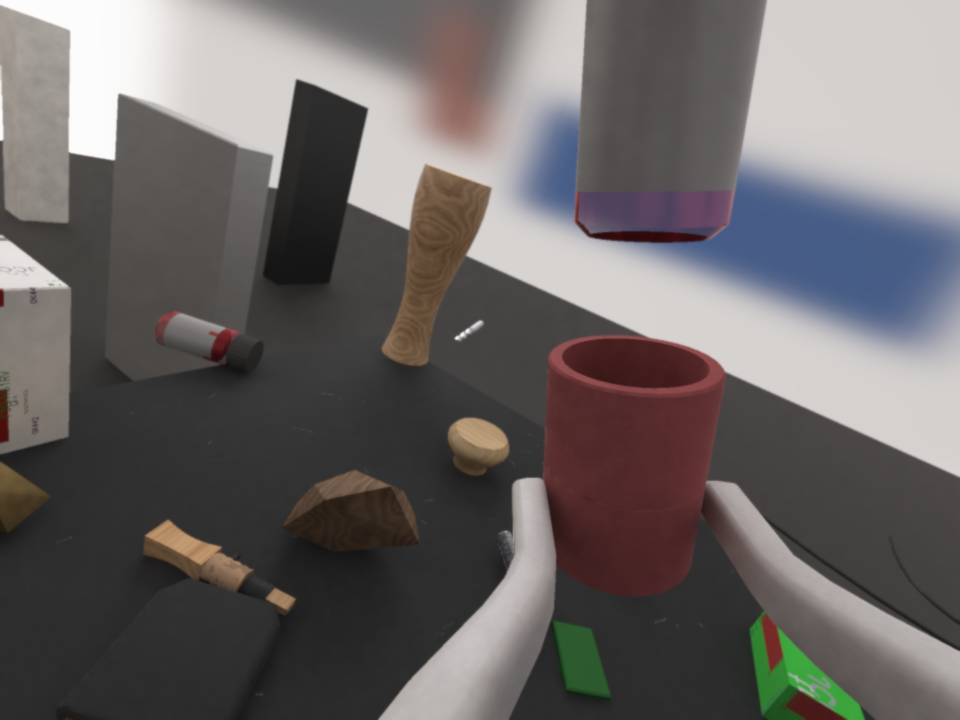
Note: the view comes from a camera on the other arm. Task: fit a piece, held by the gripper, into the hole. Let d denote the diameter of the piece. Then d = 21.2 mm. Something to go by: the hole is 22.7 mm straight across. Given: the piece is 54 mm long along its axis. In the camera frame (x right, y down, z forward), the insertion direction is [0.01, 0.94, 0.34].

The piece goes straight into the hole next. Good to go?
Yes. It's lined up and straight, so slide it straight in.
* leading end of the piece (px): (646,236)
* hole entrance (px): (632,359)
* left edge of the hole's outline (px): (562,352)
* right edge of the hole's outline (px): (709,367)
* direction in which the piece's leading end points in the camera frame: [0.01, 0.94, 0.34]
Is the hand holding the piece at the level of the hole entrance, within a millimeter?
no
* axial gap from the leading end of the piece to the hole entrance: 19 mm
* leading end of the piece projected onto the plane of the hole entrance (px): (632,359)
